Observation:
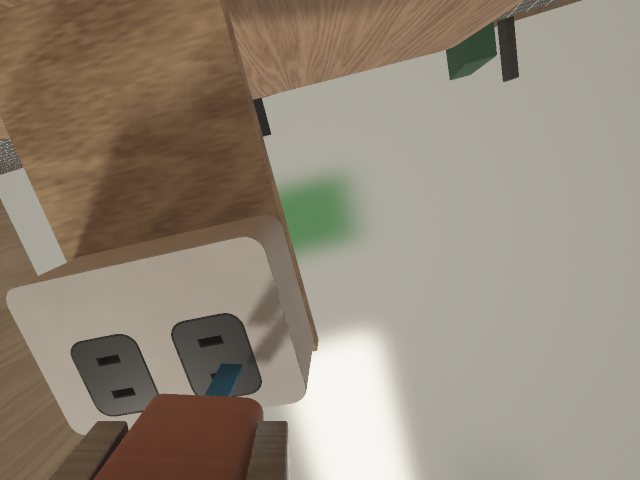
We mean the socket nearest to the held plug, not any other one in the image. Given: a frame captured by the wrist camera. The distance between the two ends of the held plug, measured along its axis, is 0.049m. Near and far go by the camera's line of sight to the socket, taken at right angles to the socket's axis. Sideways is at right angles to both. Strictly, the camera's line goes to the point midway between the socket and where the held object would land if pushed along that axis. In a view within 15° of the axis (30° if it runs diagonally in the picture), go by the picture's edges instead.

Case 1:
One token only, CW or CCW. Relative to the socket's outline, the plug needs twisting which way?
CCW

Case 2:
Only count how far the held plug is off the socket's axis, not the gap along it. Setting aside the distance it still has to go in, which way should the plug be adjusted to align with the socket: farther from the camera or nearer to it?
Nearer

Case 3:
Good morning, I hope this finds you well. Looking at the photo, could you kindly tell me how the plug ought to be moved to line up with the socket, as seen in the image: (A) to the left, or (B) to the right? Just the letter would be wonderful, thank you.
A

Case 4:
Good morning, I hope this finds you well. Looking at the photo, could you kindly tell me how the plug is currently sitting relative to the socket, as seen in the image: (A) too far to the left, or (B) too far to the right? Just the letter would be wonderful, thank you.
B

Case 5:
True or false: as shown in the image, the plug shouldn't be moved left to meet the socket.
False
